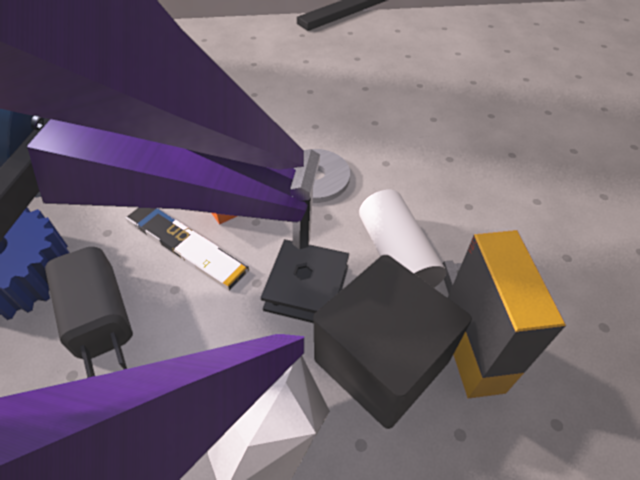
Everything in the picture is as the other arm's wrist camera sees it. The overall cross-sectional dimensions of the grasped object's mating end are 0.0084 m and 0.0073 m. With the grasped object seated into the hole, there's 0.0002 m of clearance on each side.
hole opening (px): [304, 271]
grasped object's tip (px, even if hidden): [301, 242]
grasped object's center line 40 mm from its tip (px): [302, 188]
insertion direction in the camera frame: [0.00, 0.62, 0.78]
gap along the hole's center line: 21.5 mm
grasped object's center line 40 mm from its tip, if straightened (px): [298, 177]
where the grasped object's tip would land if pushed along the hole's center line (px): [302, 269]
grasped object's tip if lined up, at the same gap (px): [302, 244]

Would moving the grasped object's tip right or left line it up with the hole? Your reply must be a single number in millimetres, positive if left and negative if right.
-0.6

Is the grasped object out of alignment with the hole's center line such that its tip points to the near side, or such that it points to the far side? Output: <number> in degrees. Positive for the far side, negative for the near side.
8

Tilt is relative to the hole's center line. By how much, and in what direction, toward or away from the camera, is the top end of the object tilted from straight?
8° toward the camera

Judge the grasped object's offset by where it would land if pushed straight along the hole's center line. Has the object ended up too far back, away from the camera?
Yes

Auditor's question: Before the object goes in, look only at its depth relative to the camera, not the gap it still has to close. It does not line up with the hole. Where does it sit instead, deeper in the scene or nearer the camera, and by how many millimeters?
Deeper in the scene, 1.2 mm

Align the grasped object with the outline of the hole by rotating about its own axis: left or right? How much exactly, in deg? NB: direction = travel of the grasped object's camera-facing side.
left, 4 degrees

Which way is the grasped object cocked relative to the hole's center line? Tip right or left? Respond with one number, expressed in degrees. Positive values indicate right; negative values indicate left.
-2

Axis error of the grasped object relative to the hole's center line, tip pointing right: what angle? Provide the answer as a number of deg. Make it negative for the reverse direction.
-2
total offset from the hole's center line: 1.3 mm
